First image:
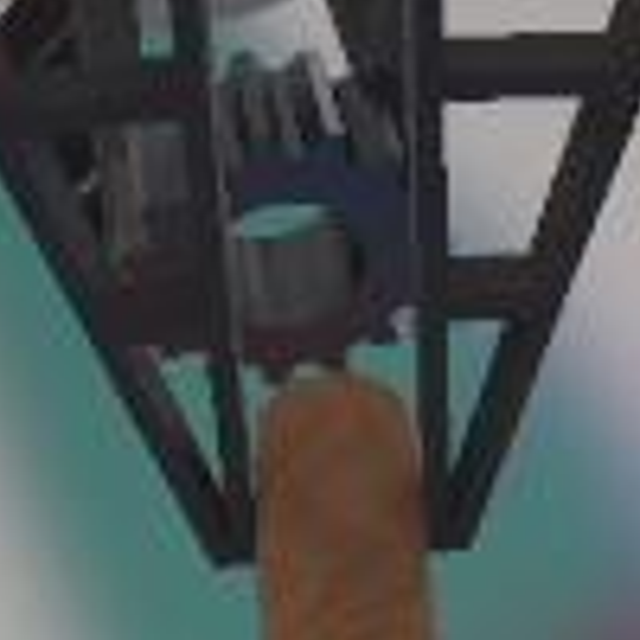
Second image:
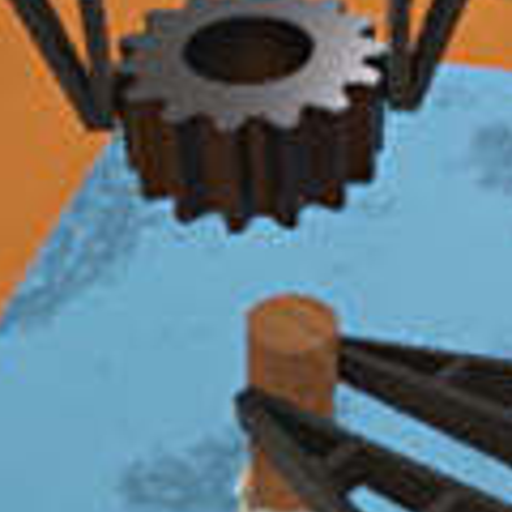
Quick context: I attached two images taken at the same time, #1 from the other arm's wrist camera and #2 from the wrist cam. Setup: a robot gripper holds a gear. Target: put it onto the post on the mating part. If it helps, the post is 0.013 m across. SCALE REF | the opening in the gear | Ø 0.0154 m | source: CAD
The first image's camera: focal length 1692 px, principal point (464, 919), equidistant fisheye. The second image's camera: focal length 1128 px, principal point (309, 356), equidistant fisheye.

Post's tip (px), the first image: (333, 431)
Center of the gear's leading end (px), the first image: (286, 267)
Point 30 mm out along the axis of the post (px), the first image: (319, 225)
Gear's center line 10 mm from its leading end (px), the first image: (272, 205)
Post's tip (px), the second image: (291, 321)
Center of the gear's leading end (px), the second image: (254, 148)
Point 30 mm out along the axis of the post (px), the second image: (292, 131)
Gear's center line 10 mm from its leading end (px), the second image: (250, 81)
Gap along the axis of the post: 27.7 mm
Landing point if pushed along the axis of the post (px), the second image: (258, 323)
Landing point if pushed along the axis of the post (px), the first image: (294, 461)
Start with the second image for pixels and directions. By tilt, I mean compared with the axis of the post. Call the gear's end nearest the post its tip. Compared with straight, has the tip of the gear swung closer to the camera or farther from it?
farther
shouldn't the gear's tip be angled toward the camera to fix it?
yes
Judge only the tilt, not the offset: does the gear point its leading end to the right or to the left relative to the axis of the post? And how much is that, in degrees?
2° right
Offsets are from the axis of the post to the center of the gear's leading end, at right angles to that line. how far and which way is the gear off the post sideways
4.6 mm left
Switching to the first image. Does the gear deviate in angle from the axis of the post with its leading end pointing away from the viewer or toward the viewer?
Away
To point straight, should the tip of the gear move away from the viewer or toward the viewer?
toward
